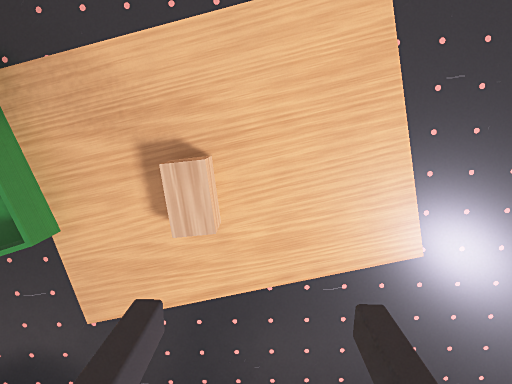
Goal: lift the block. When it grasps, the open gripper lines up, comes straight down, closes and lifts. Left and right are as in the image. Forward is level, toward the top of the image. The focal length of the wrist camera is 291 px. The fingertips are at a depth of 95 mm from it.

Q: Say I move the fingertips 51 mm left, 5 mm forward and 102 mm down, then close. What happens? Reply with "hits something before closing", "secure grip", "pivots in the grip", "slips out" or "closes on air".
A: closes on air
